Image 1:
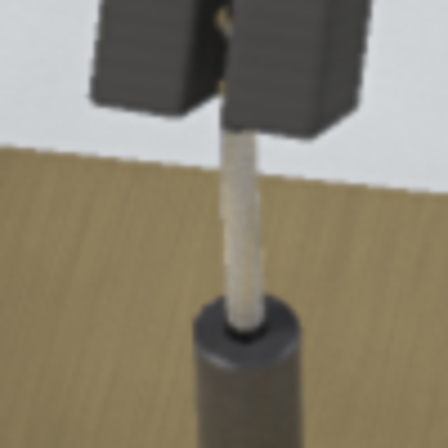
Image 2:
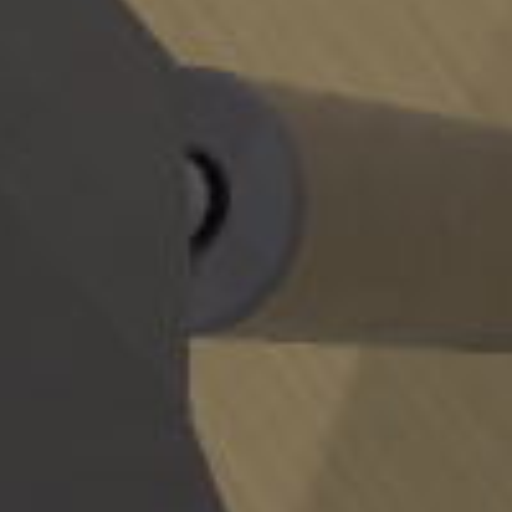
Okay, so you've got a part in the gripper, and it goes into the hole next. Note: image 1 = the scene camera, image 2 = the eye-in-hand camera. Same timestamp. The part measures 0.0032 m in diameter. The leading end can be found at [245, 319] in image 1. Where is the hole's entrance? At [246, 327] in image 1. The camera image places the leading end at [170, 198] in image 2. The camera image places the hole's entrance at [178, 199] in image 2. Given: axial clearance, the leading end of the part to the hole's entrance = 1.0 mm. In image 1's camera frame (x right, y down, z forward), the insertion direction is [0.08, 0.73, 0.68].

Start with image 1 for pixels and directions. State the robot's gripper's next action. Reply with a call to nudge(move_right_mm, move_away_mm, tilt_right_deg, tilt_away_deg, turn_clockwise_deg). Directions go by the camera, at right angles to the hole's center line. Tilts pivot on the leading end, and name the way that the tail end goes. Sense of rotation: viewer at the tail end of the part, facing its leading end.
nudge(0.0, 0.0, 0, 0, 0)
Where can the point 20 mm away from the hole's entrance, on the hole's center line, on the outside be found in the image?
[239, 165]
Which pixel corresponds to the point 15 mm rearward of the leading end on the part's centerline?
[240, 198]
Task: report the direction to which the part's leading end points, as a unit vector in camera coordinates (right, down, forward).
[0.08, 0.72, 0.68]
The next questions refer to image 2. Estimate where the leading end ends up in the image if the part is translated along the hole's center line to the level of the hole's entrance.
[180, 199]
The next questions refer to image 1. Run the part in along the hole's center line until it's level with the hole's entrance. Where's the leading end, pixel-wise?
[246, 327]
